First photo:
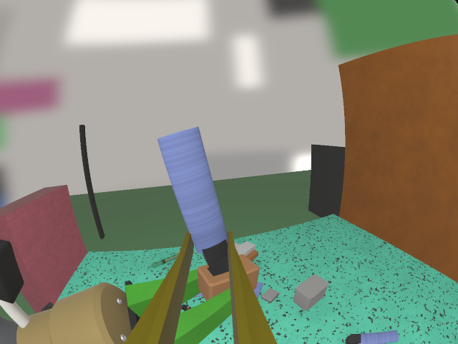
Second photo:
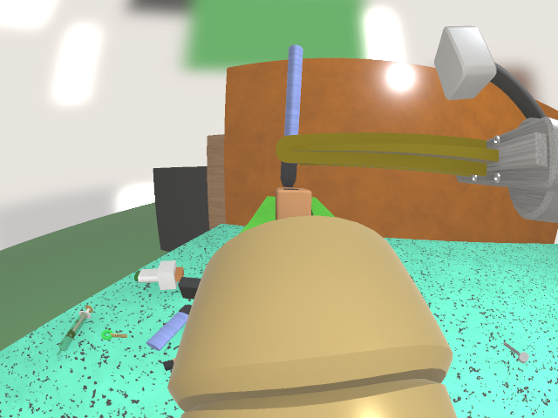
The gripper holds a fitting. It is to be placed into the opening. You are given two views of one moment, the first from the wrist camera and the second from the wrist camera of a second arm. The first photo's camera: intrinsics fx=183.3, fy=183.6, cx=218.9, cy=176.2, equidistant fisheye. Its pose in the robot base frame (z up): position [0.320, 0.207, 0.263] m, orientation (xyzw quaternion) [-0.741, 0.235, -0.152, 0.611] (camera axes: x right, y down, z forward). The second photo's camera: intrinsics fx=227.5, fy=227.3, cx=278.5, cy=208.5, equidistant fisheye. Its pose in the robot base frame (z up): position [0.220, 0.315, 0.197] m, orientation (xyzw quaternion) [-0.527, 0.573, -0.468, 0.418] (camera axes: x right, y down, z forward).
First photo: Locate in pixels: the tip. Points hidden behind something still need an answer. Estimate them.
(219, 264)
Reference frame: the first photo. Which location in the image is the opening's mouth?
(220, 268)
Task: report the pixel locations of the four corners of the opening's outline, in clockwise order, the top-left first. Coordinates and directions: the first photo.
(206, 268), (227, 262), (234, 269), (213, 276)
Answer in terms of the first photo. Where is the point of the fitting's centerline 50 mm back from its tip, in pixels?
(198, 201)
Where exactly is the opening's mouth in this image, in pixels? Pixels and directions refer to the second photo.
(290, 189)
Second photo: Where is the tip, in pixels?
(288, 184)
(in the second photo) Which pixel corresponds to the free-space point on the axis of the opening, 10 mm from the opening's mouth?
(291, 174)
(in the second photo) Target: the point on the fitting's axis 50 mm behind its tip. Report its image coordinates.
(292, 108)
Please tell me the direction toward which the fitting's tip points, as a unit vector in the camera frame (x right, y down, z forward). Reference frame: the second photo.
[-0.05, 0.91, 0.41]
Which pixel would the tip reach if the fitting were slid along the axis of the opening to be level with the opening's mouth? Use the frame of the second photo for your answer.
(288, 189)
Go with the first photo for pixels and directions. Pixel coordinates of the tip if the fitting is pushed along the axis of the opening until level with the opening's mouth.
(219, 267)
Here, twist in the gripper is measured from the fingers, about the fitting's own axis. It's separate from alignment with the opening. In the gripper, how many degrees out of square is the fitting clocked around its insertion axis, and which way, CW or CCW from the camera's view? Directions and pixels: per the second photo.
23.9° CCW
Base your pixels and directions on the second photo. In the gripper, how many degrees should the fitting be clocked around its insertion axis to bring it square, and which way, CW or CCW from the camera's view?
23.9° CW
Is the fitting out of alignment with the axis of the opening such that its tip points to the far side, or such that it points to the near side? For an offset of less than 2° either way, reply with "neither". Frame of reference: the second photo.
Far side
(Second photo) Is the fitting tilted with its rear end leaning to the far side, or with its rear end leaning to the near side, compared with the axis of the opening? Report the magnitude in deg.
Near side, 16.7°
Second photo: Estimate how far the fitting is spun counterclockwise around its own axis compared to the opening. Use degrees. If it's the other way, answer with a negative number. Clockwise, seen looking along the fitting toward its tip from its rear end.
-5.0
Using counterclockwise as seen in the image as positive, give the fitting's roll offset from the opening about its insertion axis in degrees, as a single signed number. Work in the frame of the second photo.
-5.0
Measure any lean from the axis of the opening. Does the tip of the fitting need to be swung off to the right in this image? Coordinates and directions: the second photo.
Yes.
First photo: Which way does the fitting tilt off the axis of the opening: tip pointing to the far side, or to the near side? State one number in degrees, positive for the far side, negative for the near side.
9.6
